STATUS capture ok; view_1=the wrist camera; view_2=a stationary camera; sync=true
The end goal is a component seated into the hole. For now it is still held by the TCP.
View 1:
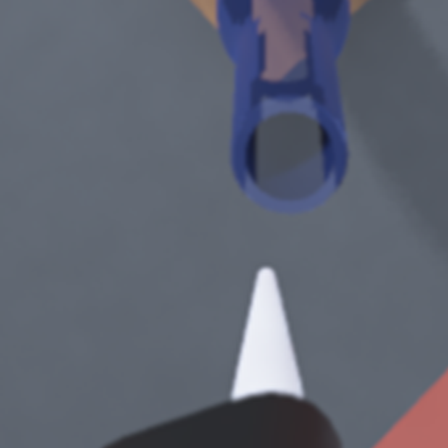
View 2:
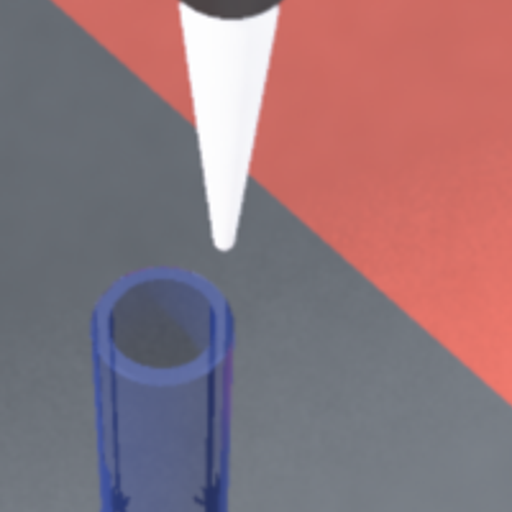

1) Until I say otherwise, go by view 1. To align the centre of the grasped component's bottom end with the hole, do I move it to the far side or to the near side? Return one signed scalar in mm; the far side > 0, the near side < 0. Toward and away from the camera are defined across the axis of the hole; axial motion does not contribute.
-6
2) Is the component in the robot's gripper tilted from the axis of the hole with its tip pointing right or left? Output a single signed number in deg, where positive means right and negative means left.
0
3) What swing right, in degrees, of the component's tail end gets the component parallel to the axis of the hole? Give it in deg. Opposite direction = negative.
0
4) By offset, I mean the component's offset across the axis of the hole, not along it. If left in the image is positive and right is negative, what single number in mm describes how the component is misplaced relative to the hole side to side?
+3 mm
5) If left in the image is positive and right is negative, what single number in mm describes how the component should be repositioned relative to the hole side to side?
-3 mm
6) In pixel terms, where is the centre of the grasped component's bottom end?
(266, 276)
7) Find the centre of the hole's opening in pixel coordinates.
(289, 156)
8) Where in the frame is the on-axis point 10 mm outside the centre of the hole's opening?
(290, 187)
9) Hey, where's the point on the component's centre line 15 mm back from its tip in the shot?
(267, 341)
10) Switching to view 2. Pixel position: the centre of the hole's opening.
(162, 323)
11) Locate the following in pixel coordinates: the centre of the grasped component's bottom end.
(224, 241)
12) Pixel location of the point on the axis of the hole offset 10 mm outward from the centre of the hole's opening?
(162, 268)
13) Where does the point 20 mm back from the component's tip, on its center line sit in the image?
(227, 111)
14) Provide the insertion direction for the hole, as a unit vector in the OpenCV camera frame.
[-0.02, 0.50, 0.87]
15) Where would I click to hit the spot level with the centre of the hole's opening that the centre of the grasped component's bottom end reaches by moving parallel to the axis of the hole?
(221, 350)
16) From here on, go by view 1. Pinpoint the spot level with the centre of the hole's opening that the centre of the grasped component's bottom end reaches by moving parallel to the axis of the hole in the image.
(266, 206)
